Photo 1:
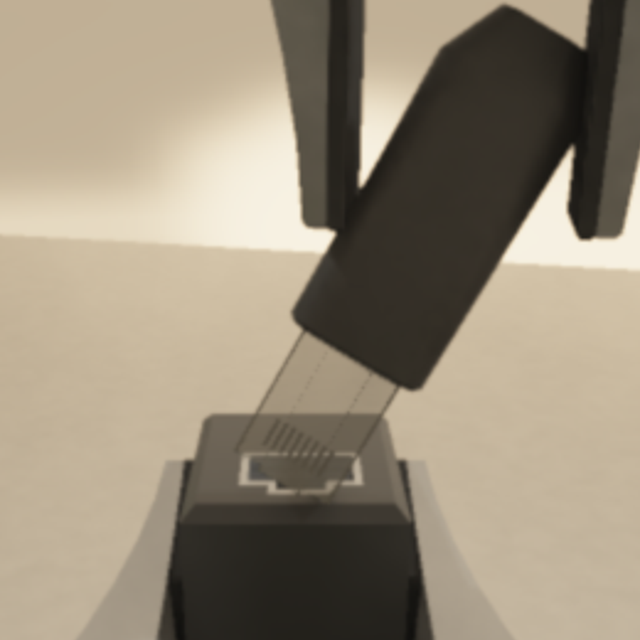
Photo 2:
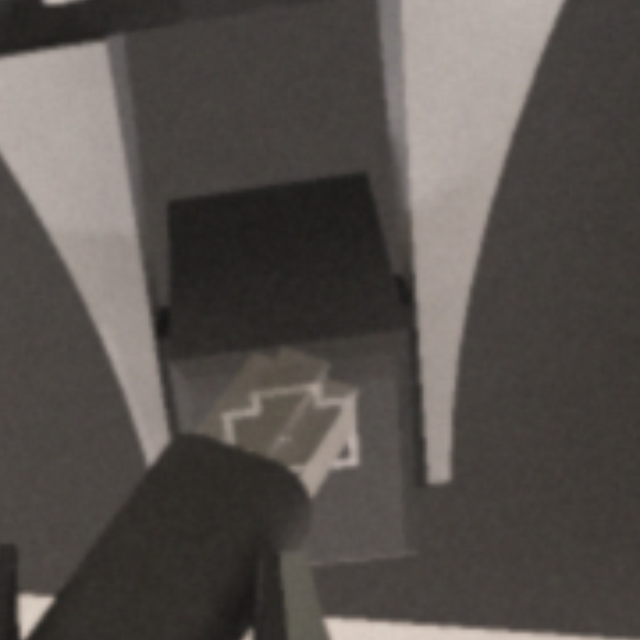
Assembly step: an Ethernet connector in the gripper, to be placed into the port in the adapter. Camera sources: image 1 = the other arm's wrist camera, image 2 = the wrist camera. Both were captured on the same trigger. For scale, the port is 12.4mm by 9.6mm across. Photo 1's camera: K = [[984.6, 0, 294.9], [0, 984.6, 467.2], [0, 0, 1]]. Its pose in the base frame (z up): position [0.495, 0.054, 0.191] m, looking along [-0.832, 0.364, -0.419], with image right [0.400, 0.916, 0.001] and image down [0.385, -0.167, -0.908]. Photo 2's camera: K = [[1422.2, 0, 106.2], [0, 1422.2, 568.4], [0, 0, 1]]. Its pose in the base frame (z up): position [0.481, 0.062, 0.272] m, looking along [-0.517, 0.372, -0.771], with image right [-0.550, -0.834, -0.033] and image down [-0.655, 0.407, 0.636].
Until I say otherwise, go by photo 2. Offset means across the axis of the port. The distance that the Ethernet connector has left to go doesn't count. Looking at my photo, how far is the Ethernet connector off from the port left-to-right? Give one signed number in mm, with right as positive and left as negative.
+2 mm
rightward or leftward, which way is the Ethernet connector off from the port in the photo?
rightward
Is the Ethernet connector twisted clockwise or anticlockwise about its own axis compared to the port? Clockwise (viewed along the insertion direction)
clockwise
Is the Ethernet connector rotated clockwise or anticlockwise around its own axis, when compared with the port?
clockwise
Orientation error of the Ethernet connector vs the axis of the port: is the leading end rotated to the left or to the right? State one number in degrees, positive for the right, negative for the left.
30
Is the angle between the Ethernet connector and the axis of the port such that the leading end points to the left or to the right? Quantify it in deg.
right, 30 degrees
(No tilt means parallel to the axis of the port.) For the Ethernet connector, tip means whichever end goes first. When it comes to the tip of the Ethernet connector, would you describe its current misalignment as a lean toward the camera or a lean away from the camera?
Toward
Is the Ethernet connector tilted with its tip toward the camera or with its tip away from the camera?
It's tilted 7° with its tip toward the camera.
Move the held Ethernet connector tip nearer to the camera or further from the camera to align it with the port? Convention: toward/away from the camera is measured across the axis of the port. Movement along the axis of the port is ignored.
further
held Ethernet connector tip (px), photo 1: [284, 471]
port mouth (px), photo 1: [300, 468]
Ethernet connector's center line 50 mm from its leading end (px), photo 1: [540, 39]
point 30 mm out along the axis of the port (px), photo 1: [301, 209]
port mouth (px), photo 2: [291, 438]
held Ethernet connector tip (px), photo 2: [303, 391]
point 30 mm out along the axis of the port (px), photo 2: [313, 621]
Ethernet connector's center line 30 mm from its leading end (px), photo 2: [167, 593]
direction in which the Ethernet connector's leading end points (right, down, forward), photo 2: [0.49, -0.69, 0.53]
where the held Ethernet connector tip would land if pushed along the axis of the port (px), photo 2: [301, 374]
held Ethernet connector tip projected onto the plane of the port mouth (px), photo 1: [284, 498]
